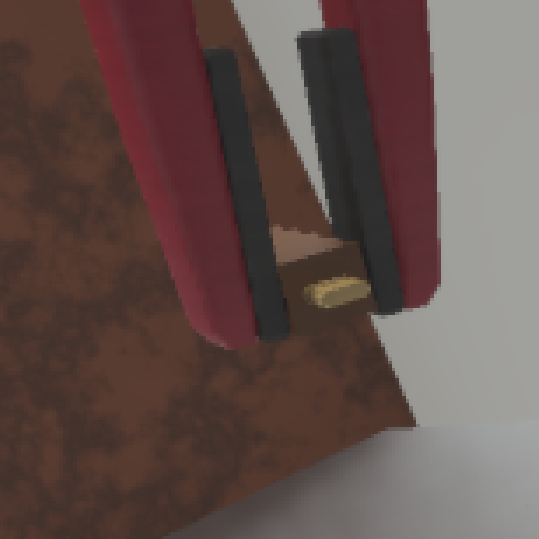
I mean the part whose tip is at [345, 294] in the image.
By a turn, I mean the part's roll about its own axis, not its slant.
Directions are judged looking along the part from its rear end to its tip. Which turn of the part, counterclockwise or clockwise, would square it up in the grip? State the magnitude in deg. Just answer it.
Counterclockwise, 5°
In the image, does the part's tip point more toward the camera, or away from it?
Toward
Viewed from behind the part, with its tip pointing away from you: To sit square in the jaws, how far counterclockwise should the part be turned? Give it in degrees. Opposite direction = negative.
5
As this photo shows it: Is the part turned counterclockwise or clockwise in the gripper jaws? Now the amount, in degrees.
Counterclockwise, 5°
